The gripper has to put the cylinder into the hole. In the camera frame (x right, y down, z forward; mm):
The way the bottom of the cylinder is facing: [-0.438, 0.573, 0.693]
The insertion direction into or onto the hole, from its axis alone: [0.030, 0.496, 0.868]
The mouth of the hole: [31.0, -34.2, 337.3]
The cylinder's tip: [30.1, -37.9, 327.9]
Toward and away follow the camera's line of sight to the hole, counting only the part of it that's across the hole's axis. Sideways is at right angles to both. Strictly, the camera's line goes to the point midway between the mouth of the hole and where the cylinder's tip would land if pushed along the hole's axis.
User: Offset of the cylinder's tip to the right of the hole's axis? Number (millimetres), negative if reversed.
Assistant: -0.4
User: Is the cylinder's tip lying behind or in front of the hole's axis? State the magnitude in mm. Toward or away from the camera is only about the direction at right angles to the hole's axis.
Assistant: In front, 1.5 mm
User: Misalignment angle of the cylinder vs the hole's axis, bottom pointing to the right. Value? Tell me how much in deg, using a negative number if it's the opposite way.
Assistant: -26
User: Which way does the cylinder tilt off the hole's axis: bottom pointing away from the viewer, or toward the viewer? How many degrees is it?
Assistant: Toward, 13 degrees
